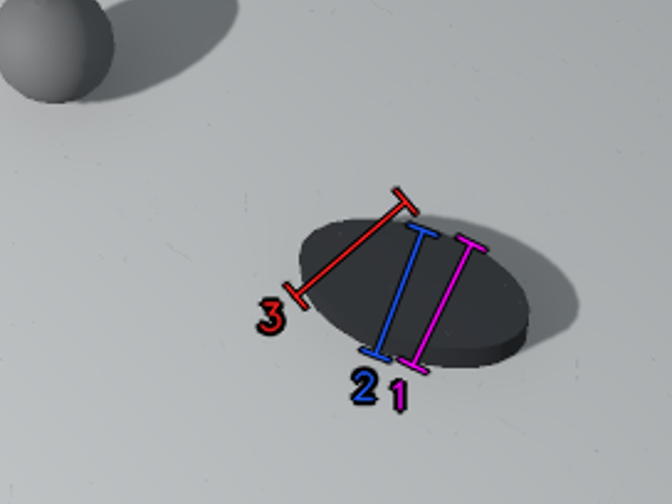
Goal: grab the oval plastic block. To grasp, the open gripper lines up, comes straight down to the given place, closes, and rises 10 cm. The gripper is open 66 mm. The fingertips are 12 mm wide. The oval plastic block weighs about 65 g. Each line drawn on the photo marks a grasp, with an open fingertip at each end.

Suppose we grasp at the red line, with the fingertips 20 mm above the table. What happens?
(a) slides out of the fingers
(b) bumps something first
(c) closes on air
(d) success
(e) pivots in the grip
c
